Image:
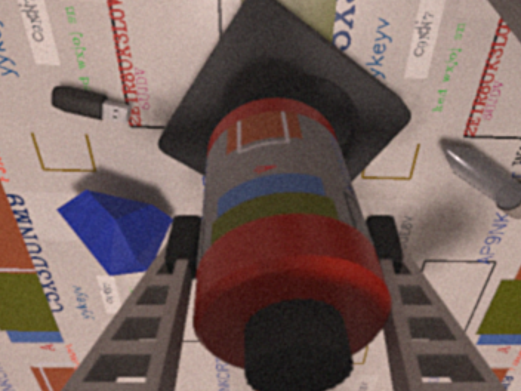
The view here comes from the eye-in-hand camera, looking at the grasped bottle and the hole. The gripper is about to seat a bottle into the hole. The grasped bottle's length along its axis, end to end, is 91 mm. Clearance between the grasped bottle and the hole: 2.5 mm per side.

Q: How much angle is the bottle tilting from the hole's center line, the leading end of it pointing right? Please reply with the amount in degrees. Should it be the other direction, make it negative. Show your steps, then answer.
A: Leading end at [273, 154]
50 mm back along its center line: [284, 245]
If it were straight, that would be at [273, 233]
The difference has a component of 9.0 px right
At about 3.2 px/mm, that's 9.0 / 3.2 = 2.8 mm
Its rear end leans asin(2.8 / 50) = 3° that way, so its leading end points left
So: -3

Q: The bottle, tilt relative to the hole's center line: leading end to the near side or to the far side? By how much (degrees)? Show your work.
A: If it were straight, the bottle would be seen about 29° from end-on
It's seen about 35° from end-on
Its rear end leans 35 - 29 = 6° to the far side, so its leading end points to the near side
So: Near side, 6 deg

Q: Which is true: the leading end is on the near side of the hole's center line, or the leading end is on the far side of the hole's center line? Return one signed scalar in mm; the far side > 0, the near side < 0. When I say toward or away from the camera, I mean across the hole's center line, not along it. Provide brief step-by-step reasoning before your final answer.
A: Leading end at [273, 154], hole at [298, 134]
Gap along the axis ≈ 37.6 mm
Pushed straight in, it lands at [272, 116]
Its miss has a component of 20.1 px to the near side
Scale that way ≈ 1.86 px/mm
Offset = 20.1 / 1.86 = 10.8 mm
So: -10.8

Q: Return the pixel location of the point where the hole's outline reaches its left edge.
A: [241, 139]

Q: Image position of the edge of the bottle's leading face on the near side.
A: [268, 100]

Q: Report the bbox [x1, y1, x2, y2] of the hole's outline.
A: [241, 78, 356, 183]

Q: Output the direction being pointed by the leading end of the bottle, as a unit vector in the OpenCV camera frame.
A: [-0.09, -0.63, 0.77]

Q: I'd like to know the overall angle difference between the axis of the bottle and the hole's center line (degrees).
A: 7 deg
